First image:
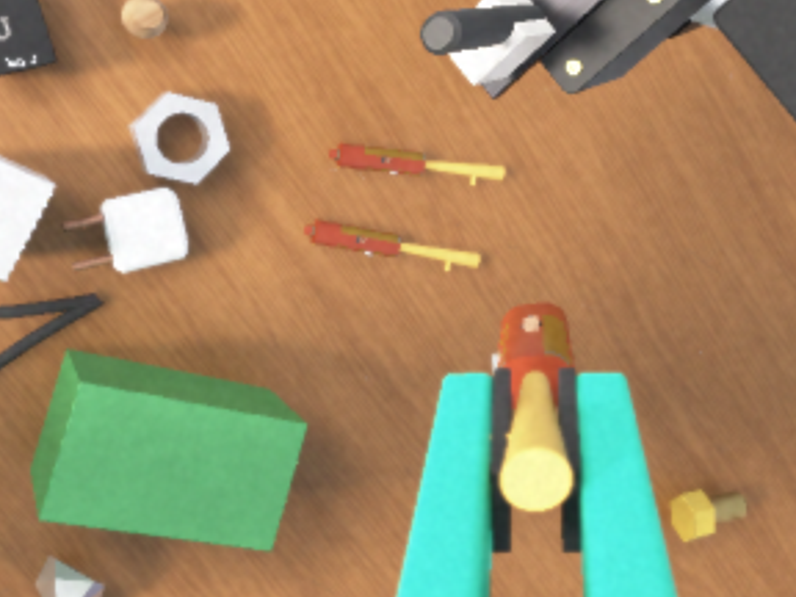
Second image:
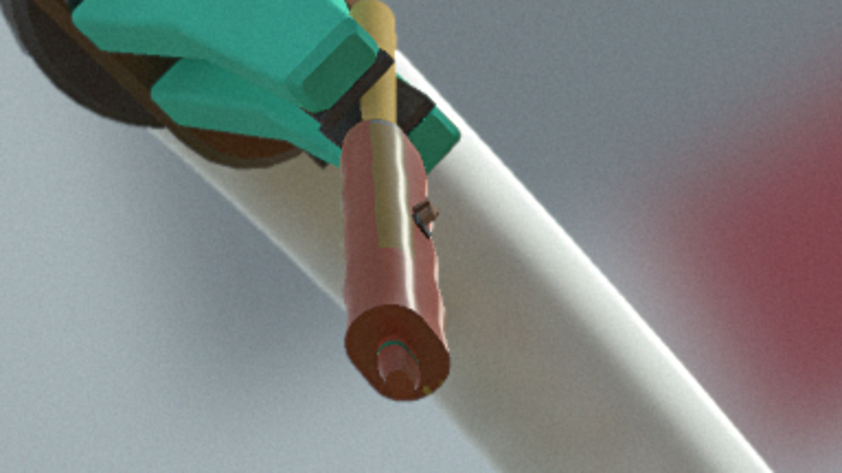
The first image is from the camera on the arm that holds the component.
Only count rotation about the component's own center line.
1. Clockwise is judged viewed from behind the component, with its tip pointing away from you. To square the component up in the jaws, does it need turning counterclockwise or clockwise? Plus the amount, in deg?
6° clockwise

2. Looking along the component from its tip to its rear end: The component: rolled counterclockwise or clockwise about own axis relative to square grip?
clockwise

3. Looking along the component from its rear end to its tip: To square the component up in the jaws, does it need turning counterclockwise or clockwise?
clockwise
